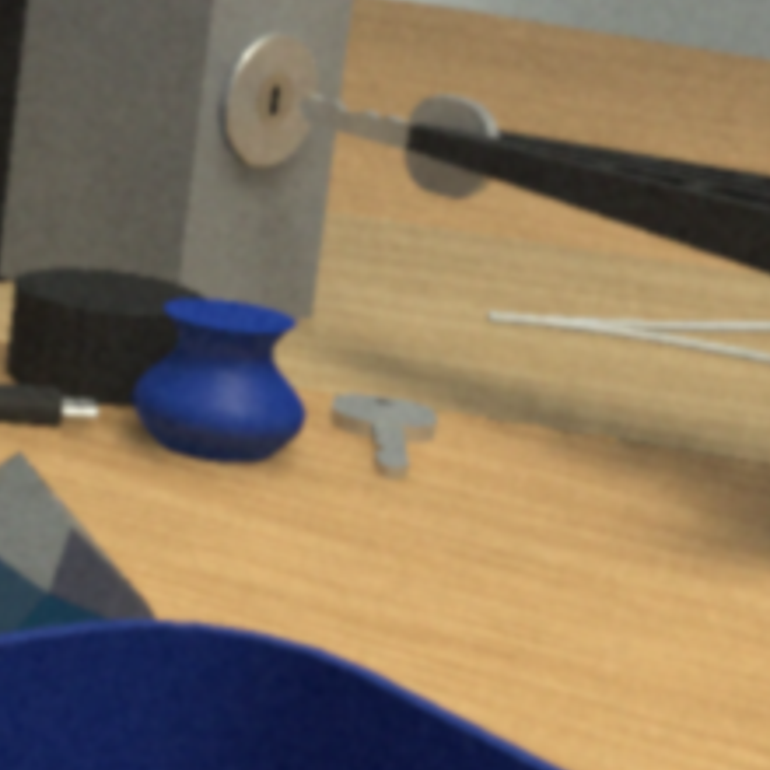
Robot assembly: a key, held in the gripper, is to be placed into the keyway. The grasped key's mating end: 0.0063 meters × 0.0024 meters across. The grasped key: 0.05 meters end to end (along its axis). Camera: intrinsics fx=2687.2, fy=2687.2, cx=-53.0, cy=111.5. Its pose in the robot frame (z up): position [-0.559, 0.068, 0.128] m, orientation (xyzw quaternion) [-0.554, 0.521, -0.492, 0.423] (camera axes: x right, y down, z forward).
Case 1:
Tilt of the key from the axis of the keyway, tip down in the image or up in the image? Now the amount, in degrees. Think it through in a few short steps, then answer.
Tip at [302, 105]
20 mm back along its center line: [375, 125]
If it were straight, that would be at [373, 122]
The difference has a component of 2.6 px down in the image
At about 4.7 px/mm, that's 2.6 / 4.7 = 0.6 mm
Its tail end leans asin(0.6 / 20) = 2° that way, so its tip points up in the image
Final answer: 2° up

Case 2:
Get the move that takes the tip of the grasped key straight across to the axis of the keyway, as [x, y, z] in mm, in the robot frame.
[-0.9, 1.1, -0.3]

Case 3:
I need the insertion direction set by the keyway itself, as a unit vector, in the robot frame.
[0.77, 0.64, 0.00]

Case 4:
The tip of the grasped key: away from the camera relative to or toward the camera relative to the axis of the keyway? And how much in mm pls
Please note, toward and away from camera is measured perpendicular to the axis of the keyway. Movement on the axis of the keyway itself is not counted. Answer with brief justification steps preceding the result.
Tip at [302, 105], keyway at [274, 100]
Gap along the axis ≈ 6.9 mm
Pushed straight in, it lands at [279, 99]
Its miss has a component of 3.9 px away from the camera
Scale that way ≈ 2.94 px/mm
Offset = 3.9 / 2.94 = 1.3 mm
Final answer: 1.3 mm away

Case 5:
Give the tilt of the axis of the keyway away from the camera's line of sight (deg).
50

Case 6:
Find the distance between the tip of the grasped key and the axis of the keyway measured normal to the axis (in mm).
1.4
